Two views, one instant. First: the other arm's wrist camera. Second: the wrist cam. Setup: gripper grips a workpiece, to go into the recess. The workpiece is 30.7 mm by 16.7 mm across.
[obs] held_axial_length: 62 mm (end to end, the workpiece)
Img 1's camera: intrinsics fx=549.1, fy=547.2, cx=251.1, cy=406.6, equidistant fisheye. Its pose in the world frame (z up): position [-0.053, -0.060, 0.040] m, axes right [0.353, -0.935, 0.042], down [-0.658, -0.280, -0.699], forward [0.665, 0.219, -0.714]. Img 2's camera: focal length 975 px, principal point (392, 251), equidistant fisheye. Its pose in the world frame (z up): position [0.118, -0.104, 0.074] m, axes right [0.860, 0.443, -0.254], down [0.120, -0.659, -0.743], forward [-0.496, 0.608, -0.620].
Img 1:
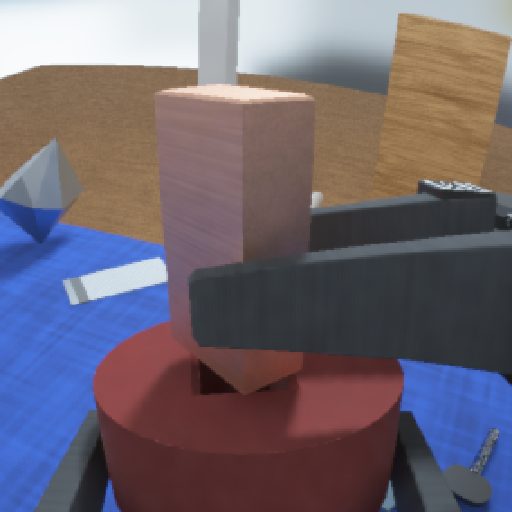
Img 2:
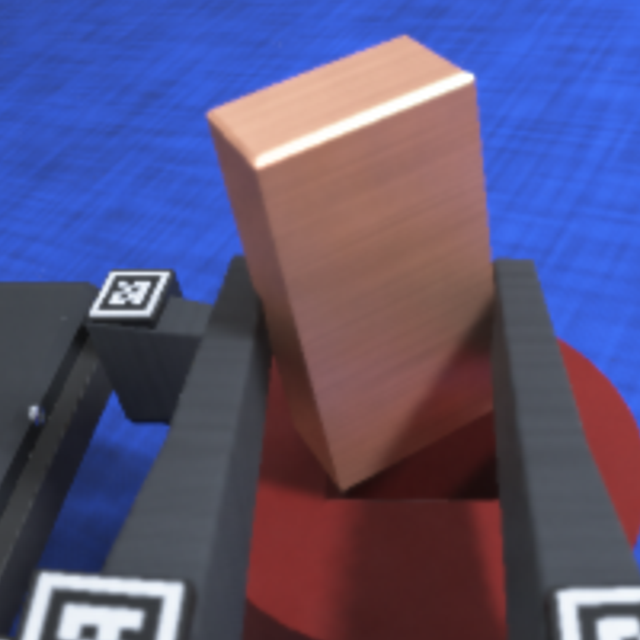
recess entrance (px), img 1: (238, 355)
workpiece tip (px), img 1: (234, 354)
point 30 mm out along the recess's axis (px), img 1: (235, 242)
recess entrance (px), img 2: (444, 443)
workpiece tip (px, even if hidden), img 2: (398, 419)
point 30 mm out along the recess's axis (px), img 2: (453, 310)
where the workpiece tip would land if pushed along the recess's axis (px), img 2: (398, 435)
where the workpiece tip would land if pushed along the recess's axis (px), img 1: (234, 369)
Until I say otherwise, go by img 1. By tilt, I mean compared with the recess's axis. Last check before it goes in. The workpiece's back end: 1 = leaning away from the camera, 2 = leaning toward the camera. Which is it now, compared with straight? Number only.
2
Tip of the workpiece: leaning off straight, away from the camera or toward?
Away
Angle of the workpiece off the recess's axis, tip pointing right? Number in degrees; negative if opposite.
-1
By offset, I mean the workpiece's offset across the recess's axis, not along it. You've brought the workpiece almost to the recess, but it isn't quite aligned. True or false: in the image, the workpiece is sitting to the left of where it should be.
True
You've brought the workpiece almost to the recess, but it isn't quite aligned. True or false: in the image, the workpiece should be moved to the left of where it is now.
False
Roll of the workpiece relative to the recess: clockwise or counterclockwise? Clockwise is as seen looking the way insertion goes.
counterclockwise
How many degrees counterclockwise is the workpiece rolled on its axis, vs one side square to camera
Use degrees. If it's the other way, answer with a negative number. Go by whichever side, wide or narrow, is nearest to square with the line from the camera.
+35
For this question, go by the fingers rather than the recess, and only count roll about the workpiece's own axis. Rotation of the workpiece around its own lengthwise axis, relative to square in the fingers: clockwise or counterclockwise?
counterclockwise
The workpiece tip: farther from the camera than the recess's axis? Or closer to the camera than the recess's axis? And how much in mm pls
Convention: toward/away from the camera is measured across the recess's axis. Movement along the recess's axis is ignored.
7.9 mm closer
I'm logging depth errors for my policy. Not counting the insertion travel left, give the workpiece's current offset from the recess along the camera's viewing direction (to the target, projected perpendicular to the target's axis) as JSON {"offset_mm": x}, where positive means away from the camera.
{"offset_mm": -7.9}
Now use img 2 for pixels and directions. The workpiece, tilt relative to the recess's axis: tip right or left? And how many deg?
8° right
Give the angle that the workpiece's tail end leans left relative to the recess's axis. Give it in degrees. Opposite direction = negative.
+8
